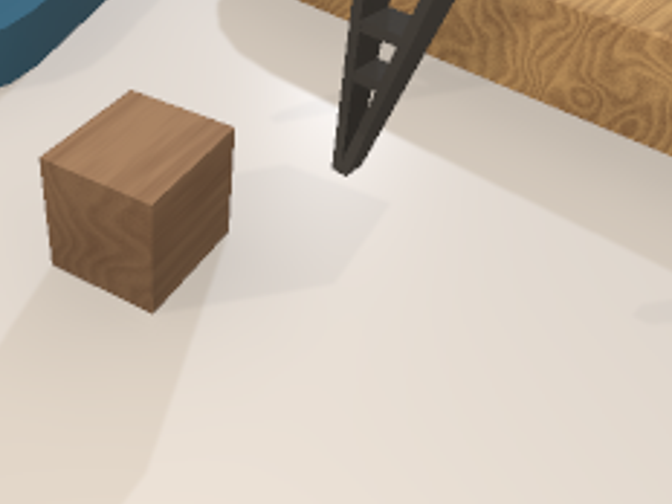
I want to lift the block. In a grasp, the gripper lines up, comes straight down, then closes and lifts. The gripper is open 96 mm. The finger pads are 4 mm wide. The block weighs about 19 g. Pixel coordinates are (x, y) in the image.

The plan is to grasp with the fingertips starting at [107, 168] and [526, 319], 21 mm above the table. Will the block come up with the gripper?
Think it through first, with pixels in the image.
Way in: a finger hits the block at [88, 131].
Answer: No
